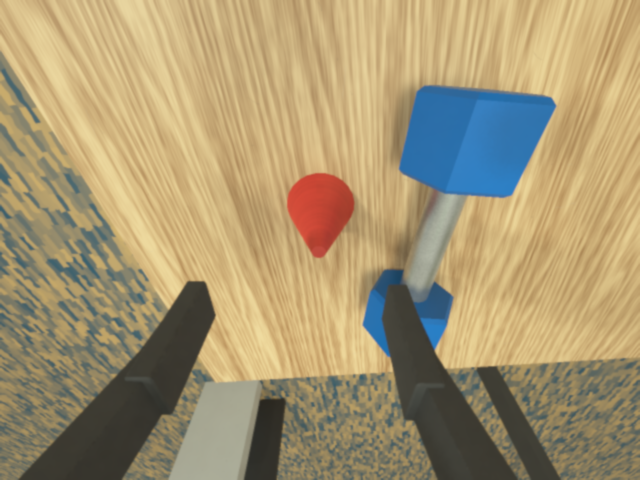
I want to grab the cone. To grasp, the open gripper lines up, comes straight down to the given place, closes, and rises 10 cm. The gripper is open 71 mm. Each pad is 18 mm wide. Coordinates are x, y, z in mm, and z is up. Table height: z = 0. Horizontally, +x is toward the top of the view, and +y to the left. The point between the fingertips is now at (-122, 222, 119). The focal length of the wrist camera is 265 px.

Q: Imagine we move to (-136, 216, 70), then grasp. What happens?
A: The fingers miss it, and close on air.

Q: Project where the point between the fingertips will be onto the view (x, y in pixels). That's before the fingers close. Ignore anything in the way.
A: (316, 256)
